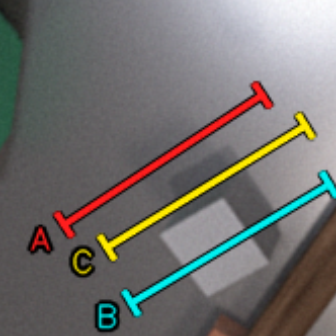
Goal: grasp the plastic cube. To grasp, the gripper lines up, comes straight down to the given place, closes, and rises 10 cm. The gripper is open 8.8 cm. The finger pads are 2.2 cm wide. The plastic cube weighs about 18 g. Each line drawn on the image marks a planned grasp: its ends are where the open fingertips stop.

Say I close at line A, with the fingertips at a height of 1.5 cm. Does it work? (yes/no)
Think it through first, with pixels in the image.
Open fingertips: (64, 224) and (262, 95)
Way in: clear.
Between the pads: nothing. They close 0.7 cm to the side of it.
Answer: no
